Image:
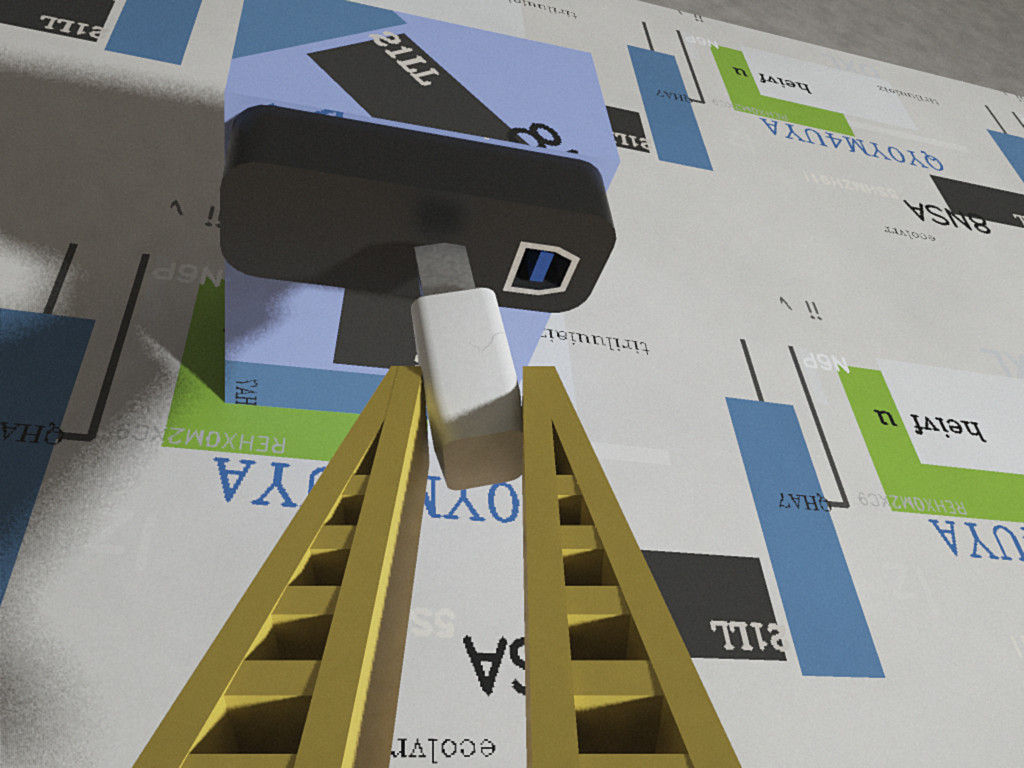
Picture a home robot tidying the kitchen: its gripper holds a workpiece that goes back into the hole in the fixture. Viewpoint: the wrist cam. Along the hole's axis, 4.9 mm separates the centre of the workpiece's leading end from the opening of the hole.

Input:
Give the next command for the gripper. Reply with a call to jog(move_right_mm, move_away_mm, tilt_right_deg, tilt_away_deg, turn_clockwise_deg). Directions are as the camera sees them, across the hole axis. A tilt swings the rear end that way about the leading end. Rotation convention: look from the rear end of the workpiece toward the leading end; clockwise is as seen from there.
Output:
jog(15.2, 9.0, -7, -2, 15)
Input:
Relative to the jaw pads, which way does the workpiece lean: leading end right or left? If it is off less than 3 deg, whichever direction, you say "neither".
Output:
Left
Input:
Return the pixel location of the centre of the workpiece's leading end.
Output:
[441, 261]
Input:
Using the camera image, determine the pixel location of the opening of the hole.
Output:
[542, 270]
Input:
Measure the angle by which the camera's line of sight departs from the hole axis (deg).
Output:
45
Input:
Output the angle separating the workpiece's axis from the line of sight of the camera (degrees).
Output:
46
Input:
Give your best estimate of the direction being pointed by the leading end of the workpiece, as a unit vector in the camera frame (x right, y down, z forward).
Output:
[-0.20, -0.80, 0.56]
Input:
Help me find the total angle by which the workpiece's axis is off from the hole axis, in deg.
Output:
7
